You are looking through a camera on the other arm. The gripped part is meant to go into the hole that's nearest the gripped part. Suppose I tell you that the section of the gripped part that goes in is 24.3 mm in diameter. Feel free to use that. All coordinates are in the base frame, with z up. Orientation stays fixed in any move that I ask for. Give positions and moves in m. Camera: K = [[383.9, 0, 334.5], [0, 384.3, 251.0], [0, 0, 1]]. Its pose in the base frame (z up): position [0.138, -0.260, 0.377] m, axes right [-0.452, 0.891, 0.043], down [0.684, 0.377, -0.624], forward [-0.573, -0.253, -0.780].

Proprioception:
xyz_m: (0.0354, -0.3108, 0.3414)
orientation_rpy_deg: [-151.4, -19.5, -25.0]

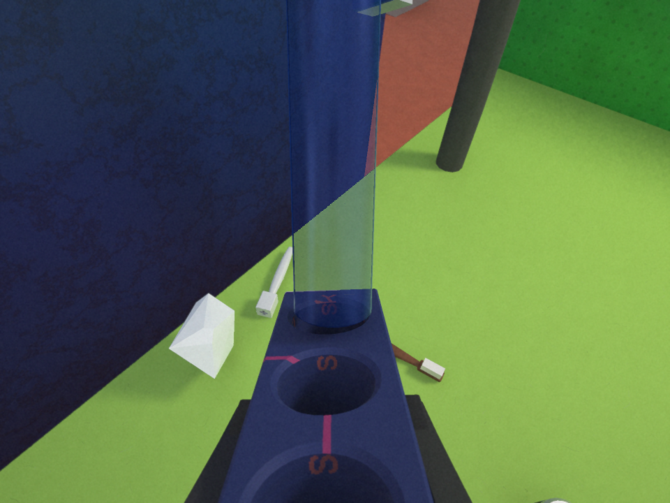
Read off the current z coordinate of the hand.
0.3414
